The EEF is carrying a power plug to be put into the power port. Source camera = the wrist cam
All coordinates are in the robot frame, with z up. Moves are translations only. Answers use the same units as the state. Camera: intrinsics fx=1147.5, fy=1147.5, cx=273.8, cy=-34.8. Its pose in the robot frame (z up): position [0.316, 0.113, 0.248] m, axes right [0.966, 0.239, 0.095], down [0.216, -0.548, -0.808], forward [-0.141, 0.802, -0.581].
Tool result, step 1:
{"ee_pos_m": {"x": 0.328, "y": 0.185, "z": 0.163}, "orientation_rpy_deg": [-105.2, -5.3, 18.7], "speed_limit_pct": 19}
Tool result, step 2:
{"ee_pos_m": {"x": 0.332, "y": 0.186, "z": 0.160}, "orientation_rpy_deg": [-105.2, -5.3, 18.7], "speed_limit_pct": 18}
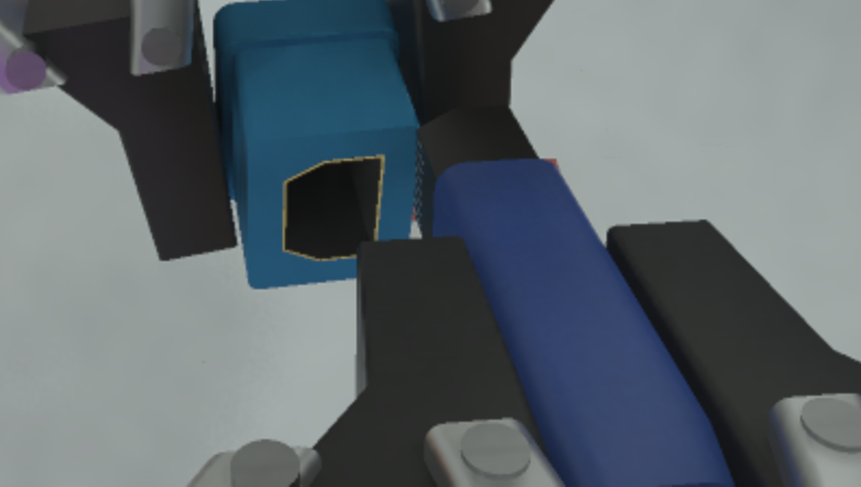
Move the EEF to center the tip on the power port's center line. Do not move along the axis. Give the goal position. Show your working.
Now at {"x": 0.332, "y": 0.186, "z": 0.160}
Move by {"x": -0.013, "y": -0.005, "z": -0.009}
x: 0.332 - 0.013 = 0.319
y: 0.186 - 0.005 = 0.181
z: 0.160 - 0.009 = 0.151
Answer: {"x": 0.319, "y": 0.181, "z": 0.151}

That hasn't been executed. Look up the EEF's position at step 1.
{"x": 0.328, "y": 0.185, "z": 0.163}
